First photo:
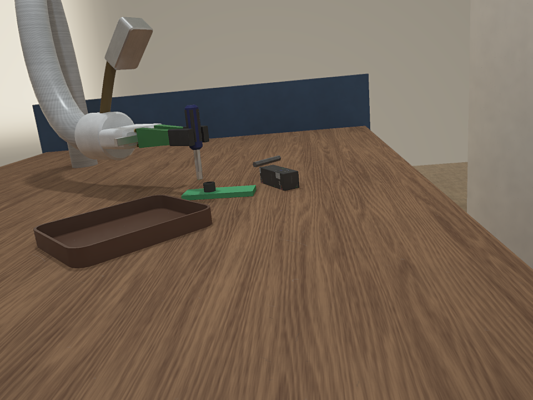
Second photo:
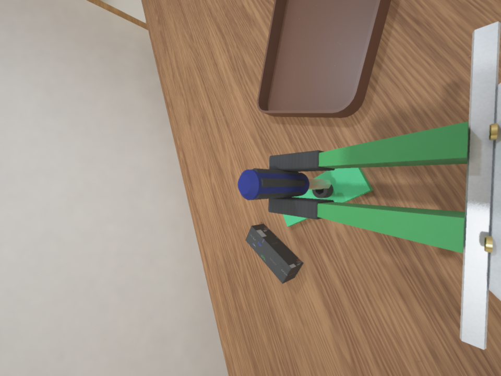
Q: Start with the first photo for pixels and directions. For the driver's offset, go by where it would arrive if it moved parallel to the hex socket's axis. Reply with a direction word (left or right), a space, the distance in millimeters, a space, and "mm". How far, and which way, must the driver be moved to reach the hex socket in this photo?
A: right 10.1 mm

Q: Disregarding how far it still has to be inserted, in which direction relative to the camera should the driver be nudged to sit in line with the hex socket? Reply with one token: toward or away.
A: toward

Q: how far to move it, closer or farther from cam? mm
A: closer, 2.6 mm

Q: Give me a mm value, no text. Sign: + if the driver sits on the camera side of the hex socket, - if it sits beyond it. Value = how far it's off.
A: -2.6
